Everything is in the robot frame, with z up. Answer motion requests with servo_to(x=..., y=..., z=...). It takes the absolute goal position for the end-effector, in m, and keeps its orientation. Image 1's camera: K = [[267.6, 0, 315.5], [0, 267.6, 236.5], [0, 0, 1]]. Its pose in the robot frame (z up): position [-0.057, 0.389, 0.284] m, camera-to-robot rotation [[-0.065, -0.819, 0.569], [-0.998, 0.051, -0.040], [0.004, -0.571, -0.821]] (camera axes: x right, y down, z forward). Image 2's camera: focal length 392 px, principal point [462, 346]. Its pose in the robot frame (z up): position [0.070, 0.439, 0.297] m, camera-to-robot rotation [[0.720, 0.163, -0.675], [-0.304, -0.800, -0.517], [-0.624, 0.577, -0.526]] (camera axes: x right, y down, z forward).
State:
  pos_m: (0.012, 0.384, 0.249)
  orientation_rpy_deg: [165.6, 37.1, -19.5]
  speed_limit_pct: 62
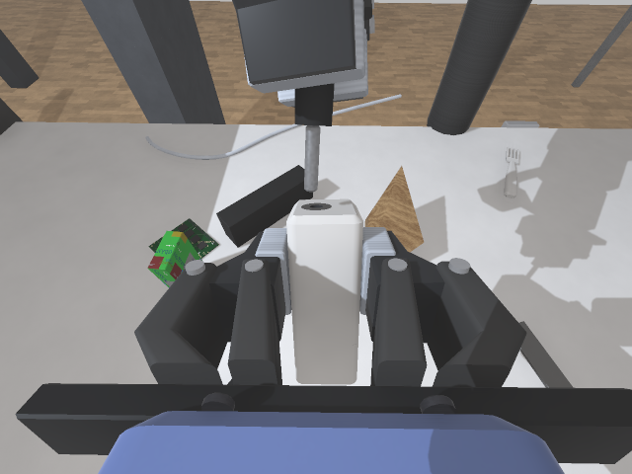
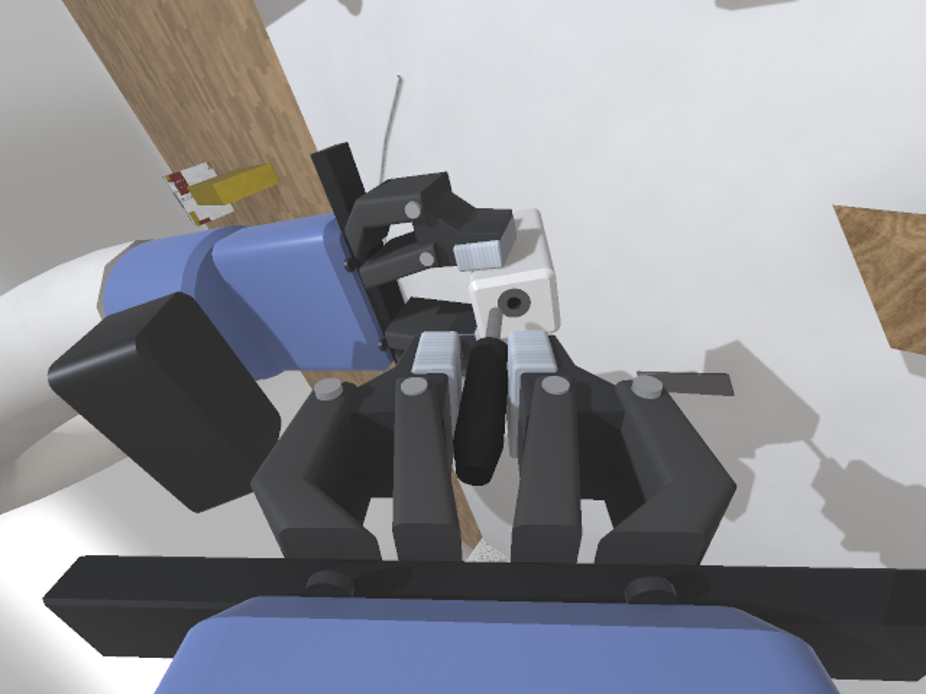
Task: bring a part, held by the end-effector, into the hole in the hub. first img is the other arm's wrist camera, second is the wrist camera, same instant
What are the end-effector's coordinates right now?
(0.012, 0.384, 0.249)
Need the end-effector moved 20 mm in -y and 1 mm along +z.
servo_to(x=0.012, y=0.364, z=0.250)
